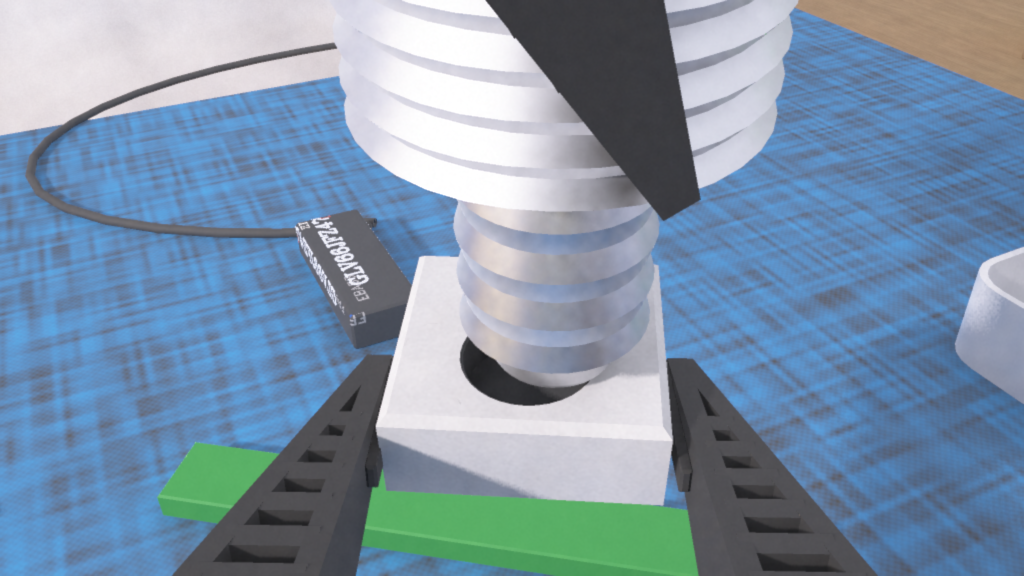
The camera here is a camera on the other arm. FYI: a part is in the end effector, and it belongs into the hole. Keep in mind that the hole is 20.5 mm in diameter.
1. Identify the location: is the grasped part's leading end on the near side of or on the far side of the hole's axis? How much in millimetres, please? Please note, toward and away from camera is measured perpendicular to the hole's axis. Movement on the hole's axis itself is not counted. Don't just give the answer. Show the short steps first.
Leading end at (553, 344), hole at (528, 355)
Gap along the axis ≈ 1.3 mm
Pushed straight in, it lands at (553, 350)
Its miss has a component of 4.7 px to the far side
Scale that way ≈ 4.44 px/mm
Offset = 4.7 / 4.44 = 1.1 mm
Answer: 1.1 mm to the far side

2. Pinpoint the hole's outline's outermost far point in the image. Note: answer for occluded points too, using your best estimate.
(529, 312)

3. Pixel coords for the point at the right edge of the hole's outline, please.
(595, 355)

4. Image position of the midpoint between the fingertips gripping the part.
(582, 68)

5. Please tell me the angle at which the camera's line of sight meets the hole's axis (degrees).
47
